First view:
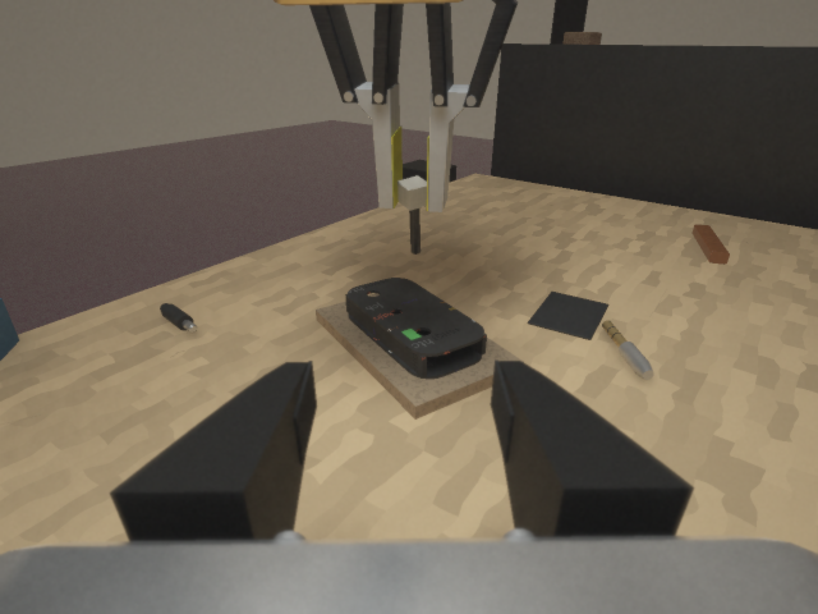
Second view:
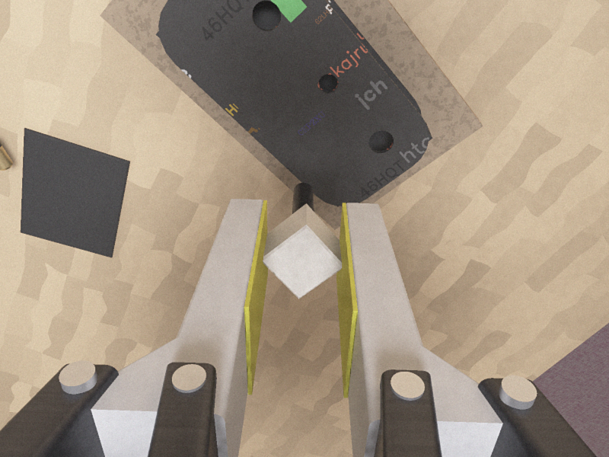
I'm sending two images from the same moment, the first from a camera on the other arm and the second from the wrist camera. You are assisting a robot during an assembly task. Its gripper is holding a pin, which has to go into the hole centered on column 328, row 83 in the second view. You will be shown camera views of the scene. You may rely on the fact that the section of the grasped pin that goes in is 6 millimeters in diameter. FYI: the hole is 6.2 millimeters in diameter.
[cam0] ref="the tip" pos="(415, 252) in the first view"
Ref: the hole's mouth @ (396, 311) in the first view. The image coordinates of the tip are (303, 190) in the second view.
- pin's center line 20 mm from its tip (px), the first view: (414, 222)
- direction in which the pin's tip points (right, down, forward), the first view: [0.03, 0.77, 0.63]
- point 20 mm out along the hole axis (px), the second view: (329, 109)
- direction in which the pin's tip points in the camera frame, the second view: [0.00, -0.44, 0.90]
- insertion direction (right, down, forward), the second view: [0.01, -0.61, 0.79]
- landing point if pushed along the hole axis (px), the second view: (304, 146)
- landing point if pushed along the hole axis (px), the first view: (415, 295)
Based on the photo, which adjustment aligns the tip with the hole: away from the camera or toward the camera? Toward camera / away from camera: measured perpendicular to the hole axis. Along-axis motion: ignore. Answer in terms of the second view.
toward
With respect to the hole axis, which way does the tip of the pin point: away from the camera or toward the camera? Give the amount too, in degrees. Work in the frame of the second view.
away, 11°
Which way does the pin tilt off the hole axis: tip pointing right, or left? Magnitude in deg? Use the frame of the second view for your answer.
left, 1°
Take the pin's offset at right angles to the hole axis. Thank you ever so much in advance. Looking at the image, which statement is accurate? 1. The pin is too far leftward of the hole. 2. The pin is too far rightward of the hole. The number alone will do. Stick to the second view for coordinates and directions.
1
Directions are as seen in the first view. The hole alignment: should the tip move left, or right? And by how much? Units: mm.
left, 11.3 mm
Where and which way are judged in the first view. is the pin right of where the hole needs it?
yes
